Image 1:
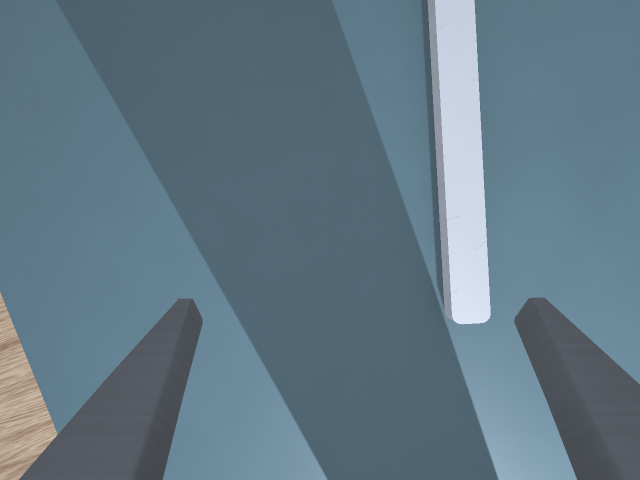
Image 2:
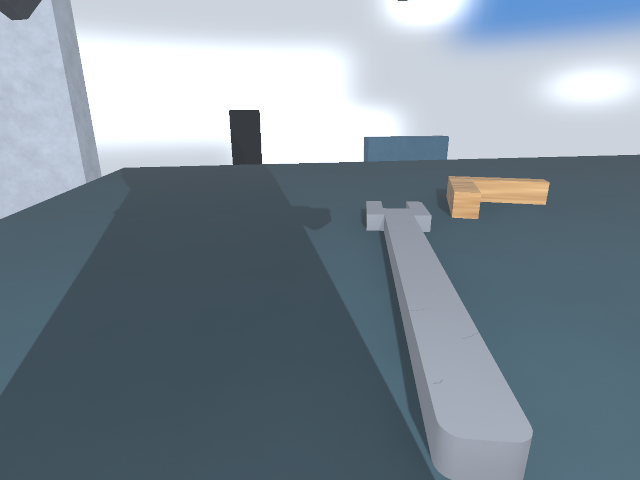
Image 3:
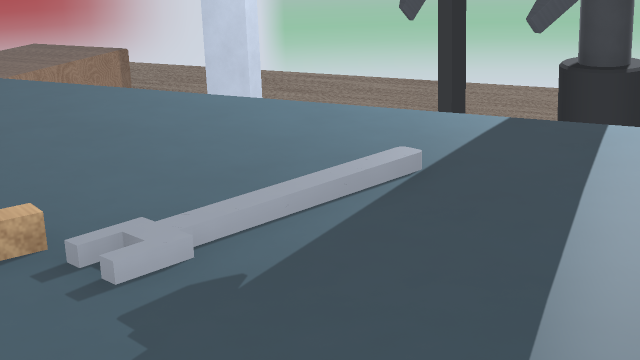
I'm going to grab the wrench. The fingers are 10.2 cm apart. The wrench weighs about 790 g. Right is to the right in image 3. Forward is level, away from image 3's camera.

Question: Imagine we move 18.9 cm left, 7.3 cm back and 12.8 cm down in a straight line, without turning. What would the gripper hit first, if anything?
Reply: The table
